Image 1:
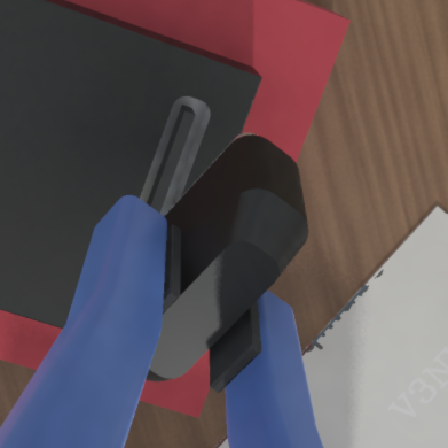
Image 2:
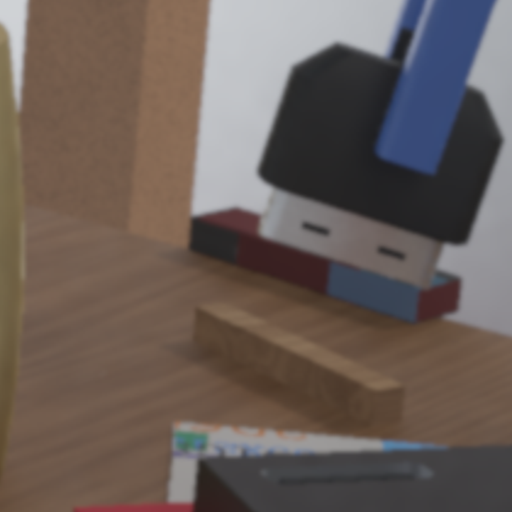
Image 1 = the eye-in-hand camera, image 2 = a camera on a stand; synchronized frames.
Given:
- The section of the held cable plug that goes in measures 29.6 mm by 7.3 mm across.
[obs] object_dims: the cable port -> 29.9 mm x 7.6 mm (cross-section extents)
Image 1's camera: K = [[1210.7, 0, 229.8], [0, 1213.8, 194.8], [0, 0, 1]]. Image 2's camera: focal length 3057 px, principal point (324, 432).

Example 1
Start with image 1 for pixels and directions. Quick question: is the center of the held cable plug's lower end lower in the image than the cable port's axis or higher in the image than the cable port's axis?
higher
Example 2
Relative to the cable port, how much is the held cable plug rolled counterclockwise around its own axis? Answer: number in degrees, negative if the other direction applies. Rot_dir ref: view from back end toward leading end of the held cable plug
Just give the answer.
-19
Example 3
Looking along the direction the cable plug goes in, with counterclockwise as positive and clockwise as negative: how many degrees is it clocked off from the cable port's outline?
-19°
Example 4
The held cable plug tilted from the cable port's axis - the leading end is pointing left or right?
right
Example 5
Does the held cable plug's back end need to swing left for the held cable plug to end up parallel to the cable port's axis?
no
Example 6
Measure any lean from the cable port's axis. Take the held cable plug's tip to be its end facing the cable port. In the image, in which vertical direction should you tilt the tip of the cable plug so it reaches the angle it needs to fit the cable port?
Down
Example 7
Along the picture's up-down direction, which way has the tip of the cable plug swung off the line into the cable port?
Upward
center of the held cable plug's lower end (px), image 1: (204, 202)
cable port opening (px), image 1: (170, 170)
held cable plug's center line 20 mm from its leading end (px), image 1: (204, 264)
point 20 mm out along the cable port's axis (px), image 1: (176, 196)
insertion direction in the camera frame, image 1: [-0.11, -0.24, 0.96]
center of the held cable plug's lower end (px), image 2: (343, 259)
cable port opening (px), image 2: (348, 473)
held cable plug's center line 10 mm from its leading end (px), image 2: (363, 202)
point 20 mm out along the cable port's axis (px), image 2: (361, 359)
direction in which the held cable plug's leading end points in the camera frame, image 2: [-0.32, 0.92, 0.22]
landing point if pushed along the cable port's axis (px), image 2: (320, 469)
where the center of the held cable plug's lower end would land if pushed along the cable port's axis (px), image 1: (187, 154)
